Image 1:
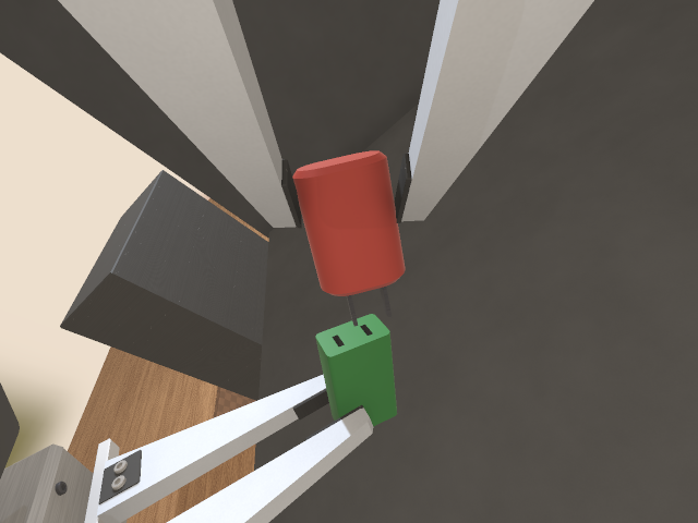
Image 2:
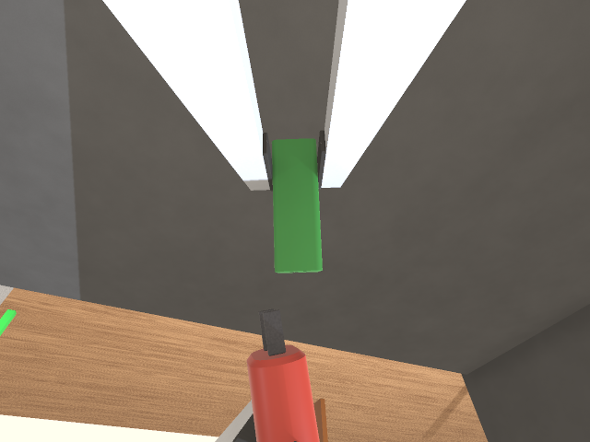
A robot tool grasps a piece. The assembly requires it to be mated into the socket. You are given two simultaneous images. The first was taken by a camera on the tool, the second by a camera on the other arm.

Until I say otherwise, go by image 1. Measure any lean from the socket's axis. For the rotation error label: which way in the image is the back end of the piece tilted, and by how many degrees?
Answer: Left, 4°
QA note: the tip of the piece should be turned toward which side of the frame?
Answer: Left
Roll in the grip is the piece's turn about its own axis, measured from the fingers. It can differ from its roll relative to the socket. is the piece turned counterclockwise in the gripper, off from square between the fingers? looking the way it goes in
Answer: yes
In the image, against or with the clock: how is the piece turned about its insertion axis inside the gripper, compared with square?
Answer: against the clock
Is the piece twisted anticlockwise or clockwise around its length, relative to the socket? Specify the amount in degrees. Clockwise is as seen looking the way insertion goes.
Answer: 14 deg clockwise
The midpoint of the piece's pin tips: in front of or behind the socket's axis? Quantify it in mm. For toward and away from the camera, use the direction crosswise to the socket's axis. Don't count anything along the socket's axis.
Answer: 9 mm in front
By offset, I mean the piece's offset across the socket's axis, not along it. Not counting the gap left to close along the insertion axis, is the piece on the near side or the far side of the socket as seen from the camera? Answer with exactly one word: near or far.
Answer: near
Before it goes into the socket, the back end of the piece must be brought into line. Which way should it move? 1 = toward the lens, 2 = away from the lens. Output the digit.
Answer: 1
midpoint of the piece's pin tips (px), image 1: (371, 317)
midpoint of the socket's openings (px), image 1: (352, 335)
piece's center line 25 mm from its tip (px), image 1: (358, 256)
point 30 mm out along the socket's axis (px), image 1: (342, 271)
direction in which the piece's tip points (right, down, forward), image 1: [0.20, 0.91, 0.37]
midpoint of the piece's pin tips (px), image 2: (268, 310)
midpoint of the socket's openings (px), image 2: (296, 272)
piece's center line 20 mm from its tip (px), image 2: (276, 365)
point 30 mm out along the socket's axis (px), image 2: (299, 355)
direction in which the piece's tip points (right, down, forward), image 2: [-0.16, -0.96, 0.21]
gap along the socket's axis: 14 mm
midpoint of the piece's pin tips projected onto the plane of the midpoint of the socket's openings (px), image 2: (267, 273)
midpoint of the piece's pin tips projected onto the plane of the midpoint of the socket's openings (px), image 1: (374, 347)
